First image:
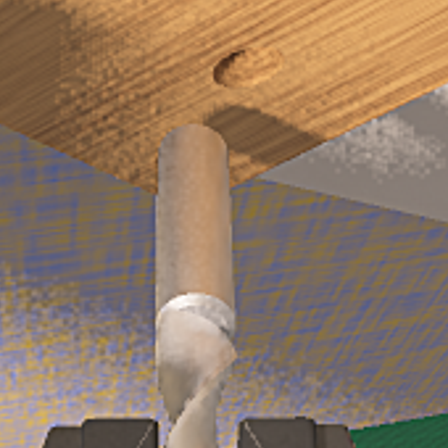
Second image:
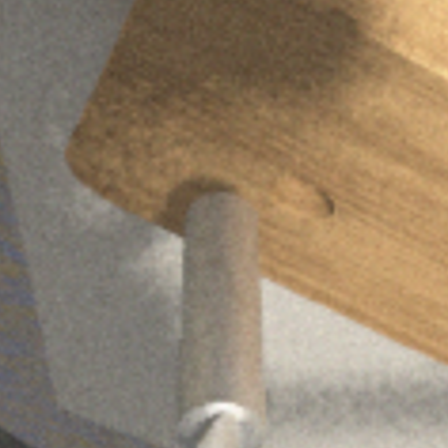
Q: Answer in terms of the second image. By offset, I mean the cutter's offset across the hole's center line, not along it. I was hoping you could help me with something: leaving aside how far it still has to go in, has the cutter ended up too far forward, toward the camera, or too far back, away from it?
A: forward
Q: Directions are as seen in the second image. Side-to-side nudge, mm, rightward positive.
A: 9 mm
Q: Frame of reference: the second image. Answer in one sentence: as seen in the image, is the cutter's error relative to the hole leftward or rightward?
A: Its error is leftward.
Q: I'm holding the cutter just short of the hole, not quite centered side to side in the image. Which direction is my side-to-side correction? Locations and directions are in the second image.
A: Rightward.
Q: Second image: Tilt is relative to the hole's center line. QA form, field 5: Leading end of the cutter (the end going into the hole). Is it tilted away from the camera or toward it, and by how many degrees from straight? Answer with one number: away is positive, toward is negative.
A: 29°
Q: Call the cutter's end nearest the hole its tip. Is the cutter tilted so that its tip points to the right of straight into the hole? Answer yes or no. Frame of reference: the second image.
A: no
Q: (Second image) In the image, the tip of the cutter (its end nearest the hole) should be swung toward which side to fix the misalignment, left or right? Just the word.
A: right
